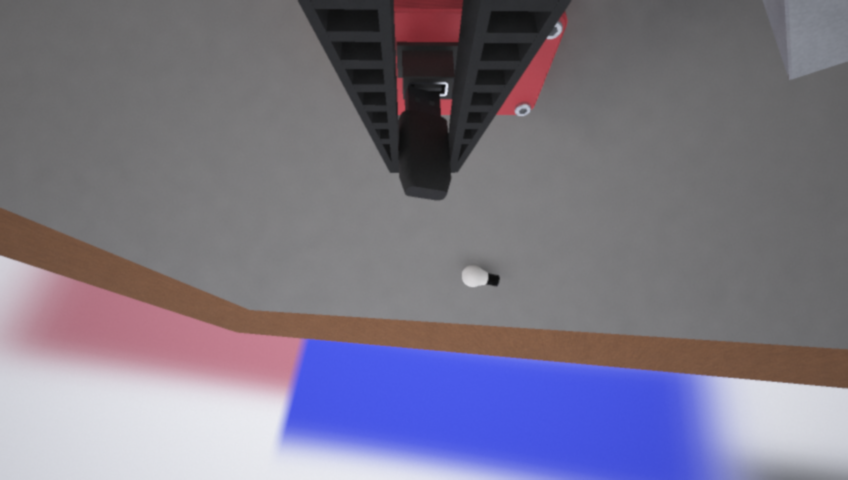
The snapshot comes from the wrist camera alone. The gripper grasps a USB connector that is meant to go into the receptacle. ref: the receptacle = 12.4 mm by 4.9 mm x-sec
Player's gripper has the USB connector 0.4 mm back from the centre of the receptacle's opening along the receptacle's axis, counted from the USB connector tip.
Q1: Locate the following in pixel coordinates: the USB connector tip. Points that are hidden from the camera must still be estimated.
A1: (422, 93)

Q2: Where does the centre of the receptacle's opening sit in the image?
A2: (428, 89)

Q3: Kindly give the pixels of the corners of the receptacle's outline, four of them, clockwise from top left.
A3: (410, 83), (446, 83), (444, 94), (410, 94)

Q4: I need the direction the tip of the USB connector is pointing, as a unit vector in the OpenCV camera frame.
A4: [-0.03, -0.91, 0.42]

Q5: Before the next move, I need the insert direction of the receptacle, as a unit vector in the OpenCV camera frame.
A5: [-0.03, -0.91, 0.41]

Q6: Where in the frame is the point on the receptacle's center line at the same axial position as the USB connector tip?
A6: (428, 90)

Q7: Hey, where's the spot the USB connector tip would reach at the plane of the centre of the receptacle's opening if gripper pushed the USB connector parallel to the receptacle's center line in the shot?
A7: (422, 93)

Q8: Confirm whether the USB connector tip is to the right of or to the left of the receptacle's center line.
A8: Left

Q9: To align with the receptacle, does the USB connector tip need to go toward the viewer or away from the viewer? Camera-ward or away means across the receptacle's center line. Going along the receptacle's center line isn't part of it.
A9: Toward

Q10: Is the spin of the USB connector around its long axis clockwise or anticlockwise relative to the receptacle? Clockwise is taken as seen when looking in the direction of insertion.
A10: Clockwise

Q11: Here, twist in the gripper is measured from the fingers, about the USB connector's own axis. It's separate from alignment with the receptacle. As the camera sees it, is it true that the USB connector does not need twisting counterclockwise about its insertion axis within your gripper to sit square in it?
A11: No
